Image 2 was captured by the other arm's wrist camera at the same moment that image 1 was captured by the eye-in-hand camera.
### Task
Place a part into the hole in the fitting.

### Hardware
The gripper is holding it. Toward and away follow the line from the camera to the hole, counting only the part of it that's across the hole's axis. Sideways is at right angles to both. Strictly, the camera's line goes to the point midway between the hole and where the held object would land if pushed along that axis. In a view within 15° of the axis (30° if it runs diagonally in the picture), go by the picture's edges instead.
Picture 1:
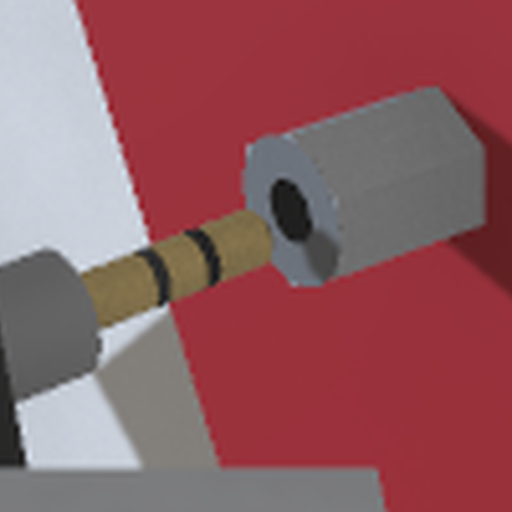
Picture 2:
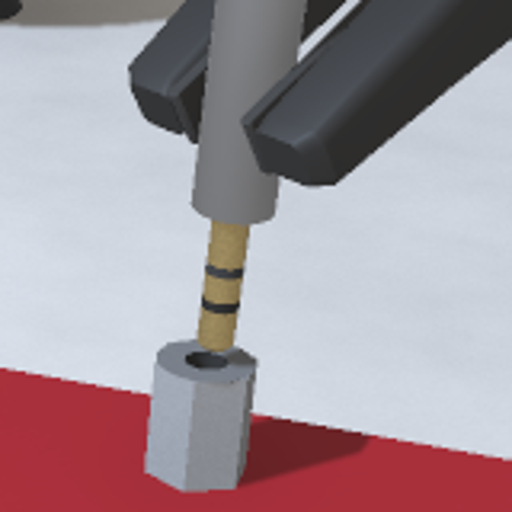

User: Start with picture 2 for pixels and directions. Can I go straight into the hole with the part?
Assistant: Not yet. Tilt the part's back end 2.6 deg away from the camera, pivoting on its leading end. Move the part 0.6 mm left and 0.9 mm away from the camera. Then push it straight in.
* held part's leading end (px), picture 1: [261, 234]
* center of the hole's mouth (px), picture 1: [291, 211]
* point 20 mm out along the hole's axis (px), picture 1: [11, 309]
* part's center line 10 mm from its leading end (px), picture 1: [123, 288]
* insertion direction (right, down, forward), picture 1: [0.85, -0.18, 0.50]
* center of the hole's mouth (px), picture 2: [206, 361]
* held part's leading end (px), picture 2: [214, 346]
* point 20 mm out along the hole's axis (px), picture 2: [227, 158]
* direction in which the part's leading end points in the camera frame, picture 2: [-0.07, 0.88, 0.48]
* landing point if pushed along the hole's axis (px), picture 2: [212, 365]
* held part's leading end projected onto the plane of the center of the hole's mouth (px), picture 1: [288, 224]
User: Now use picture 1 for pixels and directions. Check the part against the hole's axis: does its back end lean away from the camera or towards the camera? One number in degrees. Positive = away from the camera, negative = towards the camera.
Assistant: 2.4
